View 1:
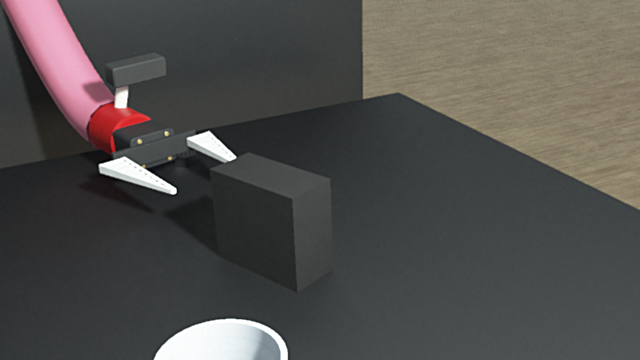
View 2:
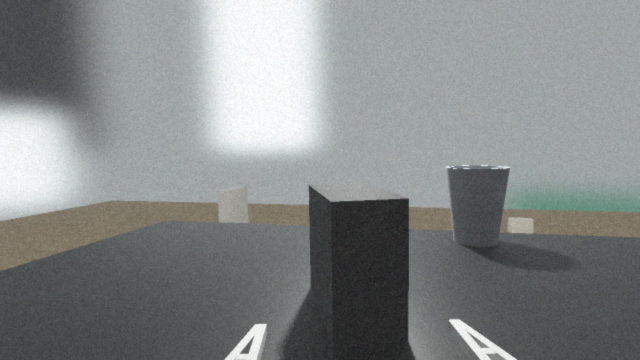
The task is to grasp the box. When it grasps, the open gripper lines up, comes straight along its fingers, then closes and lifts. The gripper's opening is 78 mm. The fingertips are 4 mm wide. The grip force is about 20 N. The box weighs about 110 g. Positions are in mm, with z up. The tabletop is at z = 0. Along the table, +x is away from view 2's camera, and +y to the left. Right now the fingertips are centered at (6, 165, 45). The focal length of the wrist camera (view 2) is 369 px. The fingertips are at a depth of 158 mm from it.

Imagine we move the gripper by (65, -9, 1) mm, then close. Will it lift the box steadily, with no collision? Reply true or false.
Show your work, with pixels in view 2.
Open fingertips: (296, 273) and (425, 271)
Their height above the table: 46 mm
Way in: clear.
The fingers overlap it by 2 mm from their tips.
They only catch its edge, so the first finger pushes it aside.
Answer: false

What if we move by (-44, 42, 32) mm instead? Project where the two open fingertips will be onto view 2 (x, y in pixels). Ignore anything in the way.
(103, 301) and (362, 295)

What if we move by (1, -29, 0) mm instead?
(333, 327) and (514, 322)

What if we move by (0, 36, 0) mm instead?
(183, 330) and (365, 326)

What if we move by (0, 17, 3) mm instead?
(226, 323) and (409, 319)

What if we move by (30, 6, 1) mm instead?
(262, 297) and (415, 294)

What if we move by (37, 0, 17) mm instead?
(275, 262) and (424, 259)

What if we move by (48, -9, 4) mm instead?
(294, 279) and (433, 276)
